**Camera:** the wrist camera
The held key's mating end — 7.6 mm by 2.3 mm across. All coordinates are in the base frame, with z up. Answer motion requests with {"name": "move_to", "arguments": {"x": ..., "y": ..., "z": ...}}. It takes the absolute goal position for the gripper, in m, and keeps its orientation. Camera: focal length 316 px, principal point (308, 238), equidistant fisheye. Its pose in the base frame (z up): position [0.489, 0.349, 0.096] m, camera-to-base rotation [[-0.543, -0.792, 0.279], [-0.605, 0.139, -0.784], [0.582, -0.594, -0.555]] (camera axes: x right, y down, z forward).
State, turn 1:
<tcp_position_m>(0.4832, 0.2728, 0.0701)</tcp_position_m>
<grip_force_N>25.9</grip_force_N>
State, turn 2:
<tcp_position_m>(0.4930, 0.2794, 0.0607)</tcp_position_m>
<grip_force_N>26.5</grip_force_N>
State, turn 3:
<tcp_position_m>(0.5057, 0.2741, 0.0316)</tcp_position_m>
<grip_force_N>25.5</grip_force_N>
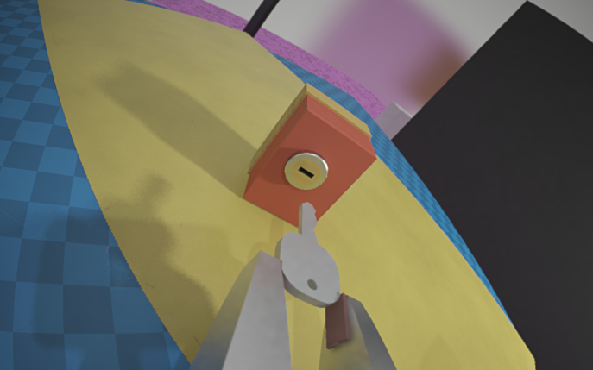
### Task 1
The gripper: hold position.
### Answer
{"name": "move_to", "arguments": {"x": 0.5057, "y": 0.2741, "z": 0.0316}}
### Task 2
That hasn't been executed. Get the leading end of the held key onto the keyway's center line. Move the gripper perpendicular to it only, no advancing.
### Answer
{"name": "move_to", "arguments": {"x": 0.5065, "y": 0.2750, "z": 0.0318}}
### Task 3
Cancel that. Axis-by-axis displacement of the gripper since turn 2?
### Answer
(0.0127, -0.0053, -0.0291)
